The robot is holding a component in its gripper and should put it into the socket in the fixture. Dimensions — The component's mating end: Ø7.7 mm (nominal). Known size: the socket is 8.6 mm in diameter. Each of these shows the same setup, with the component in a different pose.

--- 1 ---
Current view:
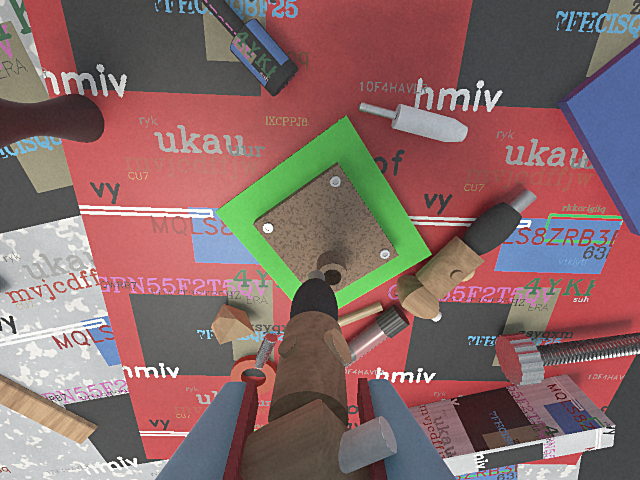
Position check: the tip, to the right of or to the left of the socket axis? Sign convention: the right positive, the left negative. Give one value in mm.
-7.3

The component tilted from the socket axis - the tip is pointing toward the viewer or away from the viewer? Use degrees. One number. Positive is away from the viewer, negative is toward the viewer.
0
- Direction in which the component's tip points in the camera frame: [0.02, -0.38, 0.92]
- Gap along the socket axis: 9.5 mm

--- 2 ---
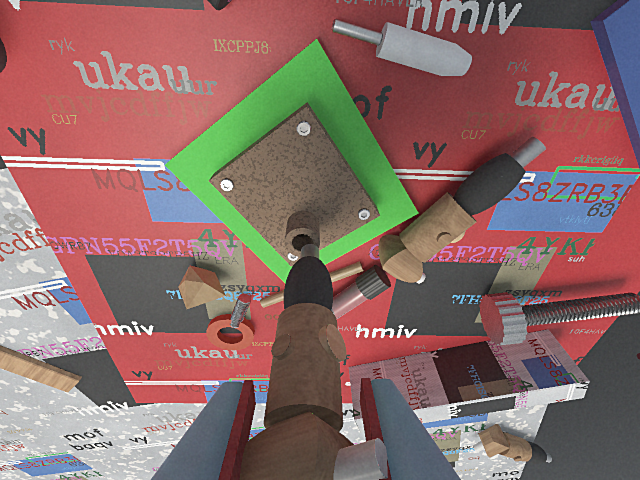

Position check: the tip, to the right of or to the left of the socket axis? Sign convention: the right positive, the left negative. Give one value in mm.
3.4

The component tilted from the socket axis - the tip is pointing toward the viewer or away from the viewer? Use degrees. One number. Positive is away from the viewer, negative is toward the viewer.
-1
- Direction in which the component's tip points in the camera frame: [0.00, -0.58, 0.82]
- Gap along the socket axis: 1.7 mm

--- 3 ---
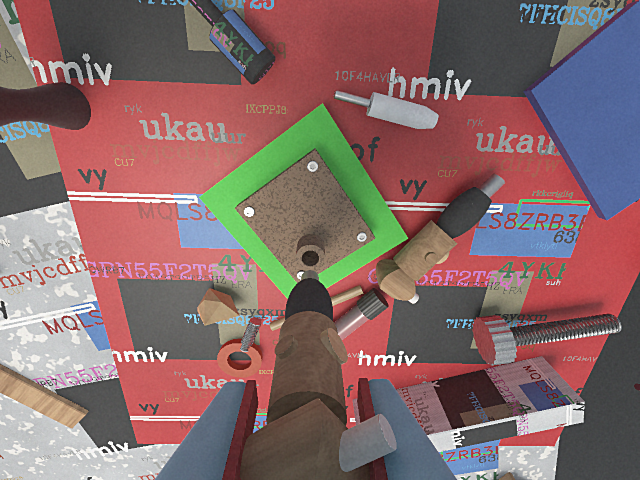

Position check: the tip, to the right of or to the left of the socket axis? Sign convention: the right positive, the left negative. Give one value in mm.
0.0

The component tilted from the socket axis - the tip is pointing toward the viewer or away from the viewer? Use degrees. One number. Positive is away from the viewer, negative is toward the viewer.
0
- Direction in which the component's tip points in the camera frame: [-0.02, -0.38, 0.92]
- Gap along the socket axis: 19.0 mm
